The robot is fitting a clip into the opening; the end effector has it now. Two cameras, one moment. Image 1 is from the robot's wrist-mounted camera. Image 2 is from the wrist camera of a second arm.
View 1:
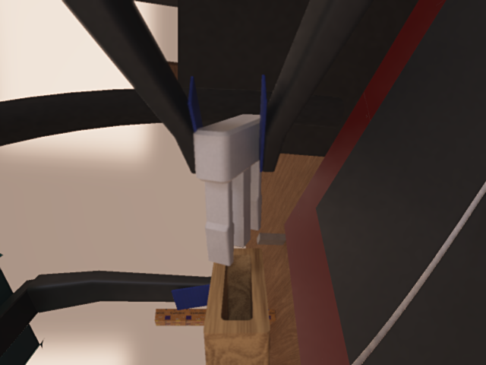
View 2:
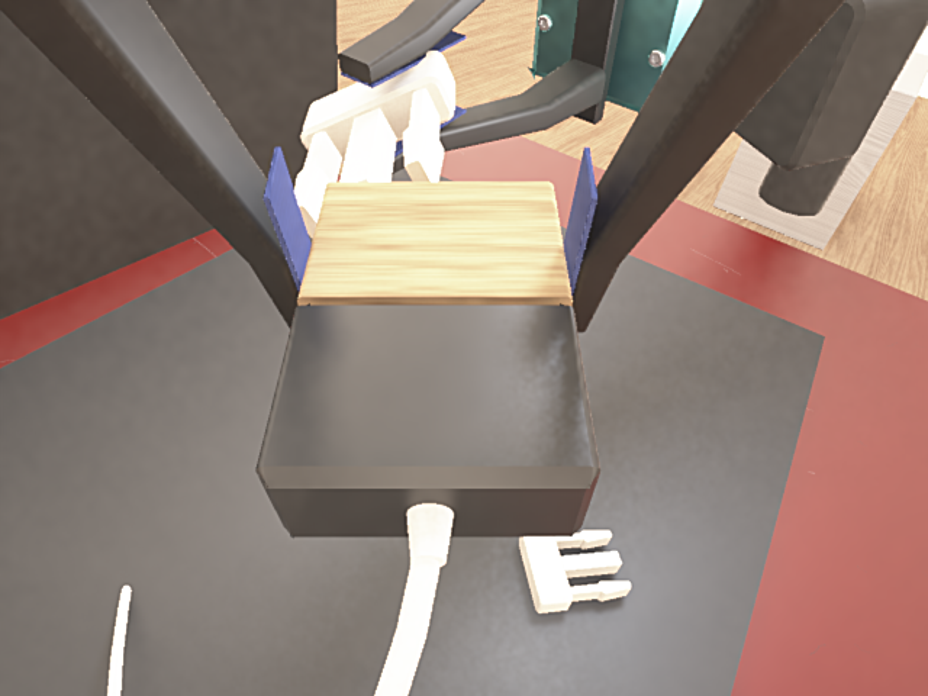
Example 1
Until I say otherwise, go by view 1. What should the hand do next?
Turn the clip 23.2° anticlockwise, as seen from its back end. Move the clip 0.015 m toward the viewer. Then guide it straight in.
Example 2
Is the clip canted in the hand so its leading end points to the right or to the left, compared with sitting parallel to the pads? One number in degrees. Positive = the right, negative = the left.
-0.7
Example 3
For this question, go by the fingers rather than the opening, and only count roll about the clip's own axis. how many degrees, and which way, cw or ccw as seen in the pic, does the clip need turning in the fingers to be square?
23.2° ccw
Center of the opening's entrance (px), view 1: [237, 282]
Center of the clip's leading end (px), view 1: [236, 242]
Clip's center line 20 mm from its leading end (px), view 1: [236, 188]
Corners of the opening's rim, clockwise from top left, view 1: [226, 254], [250, 254], [253, 320], [220, 320]
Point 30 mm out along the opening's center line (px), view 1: [235, 193]
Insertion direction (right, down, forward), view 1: [0.02, 0.94, 0.34]
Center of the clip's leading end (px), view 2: [362, 201]
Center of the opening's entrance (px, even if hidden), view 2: [440, 221]
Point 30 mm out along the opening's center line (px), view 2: [443, 136]
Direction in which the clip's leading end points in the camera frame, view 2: [0.00, 0.75, -0.66]
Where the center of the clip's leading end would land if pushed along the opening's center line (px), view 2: [359, 219]
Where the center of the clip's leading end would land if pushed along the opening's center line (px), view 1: [237, 255]
